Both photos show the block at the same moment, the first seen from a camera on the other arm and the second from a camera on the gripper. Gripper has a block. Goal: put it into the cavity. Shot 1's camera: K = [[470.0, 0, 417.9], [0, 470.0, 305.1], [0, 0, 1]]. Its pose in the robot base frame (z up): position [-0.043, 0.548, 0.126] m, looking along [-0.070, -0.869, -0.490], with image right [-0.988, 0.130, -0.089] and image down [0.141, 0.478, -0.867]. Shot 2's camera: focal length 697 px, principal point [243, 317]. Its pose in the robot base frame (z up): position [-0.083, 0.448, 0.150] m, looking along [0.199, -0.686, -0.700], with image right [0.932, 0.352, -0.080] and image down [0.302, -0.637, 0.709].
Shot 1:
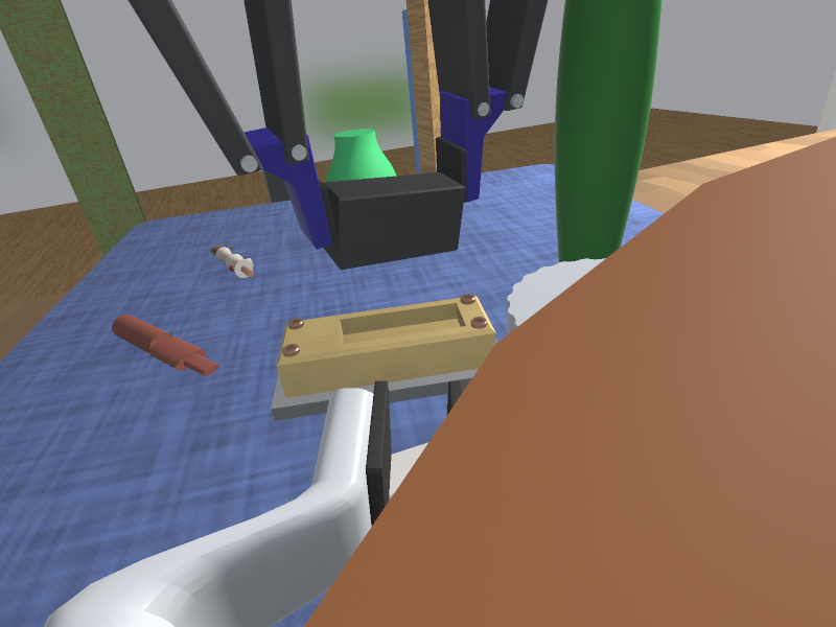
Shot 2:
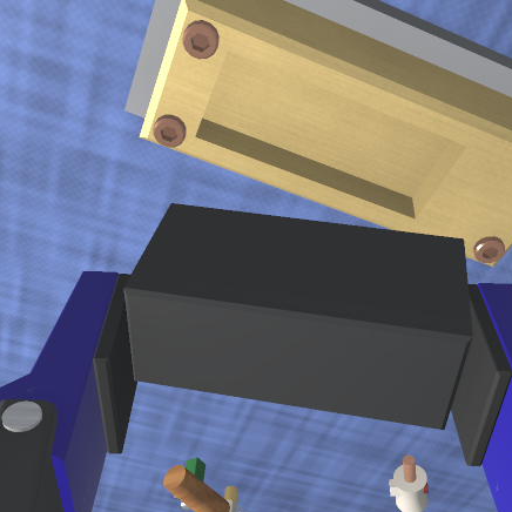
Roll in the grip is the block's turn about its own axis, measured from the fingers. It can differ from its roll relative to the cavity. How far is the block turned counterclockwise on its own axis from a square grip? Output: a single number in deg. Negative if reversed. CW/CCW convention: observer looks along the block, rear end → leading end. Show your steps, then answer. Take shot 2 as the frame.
Across its leading end, its midline runs from [177, 246] to [447, 282]
Square in the fingers, that would run from [178, 247] to [447, 281]
So it's rolled about 1° clockwise
Answer: -1
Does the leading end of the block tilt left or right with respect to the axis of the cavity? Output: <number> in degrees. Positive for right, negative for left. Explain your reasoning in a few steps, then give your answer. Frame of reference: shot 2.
Leading end at [309, 264]
20 mm back along its center line: [293, 333]
If it were straight, that would be at [307, 345]
The difference has a component of 13.4 px left
At about 6.24 px/mm, that's 13.4 / 6.24 = 2.1 mm
Its rear end leans asin(2.1 / 20) = 6° that way, so its leading end points right
Answer: +6
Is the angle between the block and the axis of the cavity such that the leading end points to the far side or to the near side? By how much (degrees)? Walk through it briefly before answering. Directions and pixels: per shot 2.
Leading end at [309, 264]
20 mm back along its center line: [293, 333]
If it were straight, that would be at [307, 345]
The difference has a component of 10.5 px to the near side
At about 4.25 px/mm, that's 10.5 / 4.25 = 2.5 mm
Its rear end leans asin(2.5 / 20) = 7° that way, so its leading end points to the far side
Answer: 7 degrees to the far side
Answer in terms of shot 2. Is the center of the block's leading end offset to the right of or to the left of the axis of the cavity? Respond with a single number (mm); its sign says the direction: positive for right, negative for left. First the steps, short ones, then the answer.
Leading end at [309, 264], cavity at [329, 141]
Gap along the axis ≈ 29.4 mm
Pushed straight in, it lands at [311, 172]
Its miss has a component of 18.3 px left
Scale that way ≈ 4.86 px/mm
Offset = 18.3 / 4.86 = 3.8 mm
Answer: -3.8
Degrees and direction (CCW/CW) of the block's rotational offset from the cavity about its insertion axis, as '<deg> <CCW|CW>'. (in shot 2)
20 CCW
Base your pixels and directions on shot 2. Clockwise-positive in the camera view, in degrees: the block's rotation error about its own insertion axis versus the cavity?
-20°
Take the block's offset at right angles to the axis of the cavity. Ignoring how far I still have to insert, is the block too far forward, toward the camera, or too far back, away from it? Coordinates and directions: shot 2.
It's too far back.
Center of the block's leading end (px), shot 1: [391, 250]
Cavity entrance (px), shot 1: [400, 322]
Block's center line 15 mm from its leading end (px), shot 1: [393, 215]
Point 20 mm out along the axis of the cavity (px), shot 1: [395, 280]
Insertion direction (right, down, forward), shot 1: [0.09, 0.87, 0.49]
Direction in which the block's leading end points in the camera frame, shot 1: [-0.07, 0.84, 0.53]
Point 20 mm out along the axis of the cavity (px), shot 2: [330, 200]
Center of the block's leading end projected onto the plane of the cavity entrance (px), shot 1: [399, 312]
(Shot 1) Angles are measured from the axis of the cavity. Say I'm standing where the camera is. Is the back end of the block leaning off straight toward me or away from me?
Toward
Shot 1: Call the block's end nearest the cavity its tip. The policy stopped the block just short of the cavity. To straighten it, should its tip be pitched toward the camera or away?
Its tip should be pitched toward the camera.
